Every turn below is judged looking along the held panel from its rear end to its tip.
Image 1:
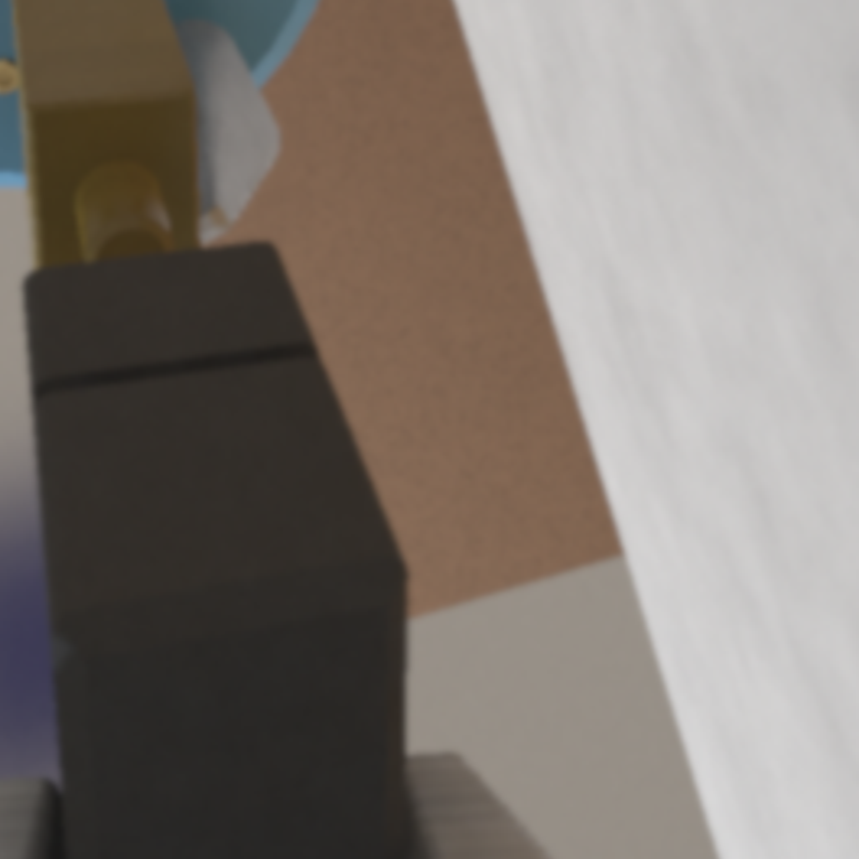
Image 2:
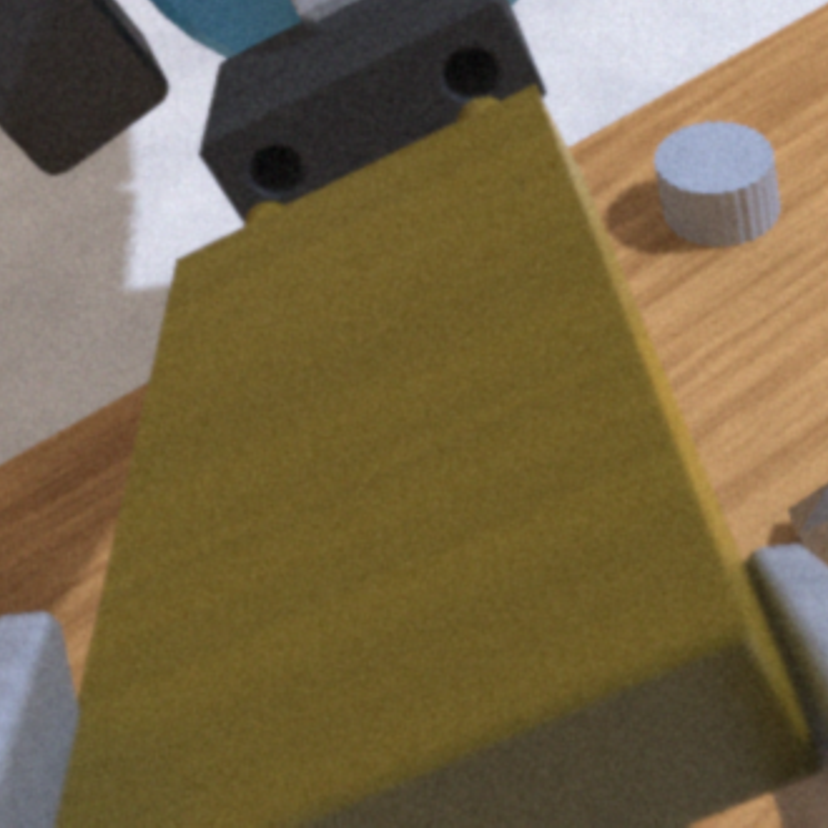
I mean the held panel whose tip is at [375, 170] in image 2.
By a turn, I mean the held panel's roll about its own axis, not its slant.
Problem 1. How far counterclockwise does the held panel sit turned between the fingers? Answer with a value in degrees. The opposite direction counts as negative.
24
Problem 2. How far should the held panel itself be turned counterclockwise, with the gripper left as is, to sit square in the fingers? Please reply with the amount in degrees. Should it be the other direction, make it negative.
-24
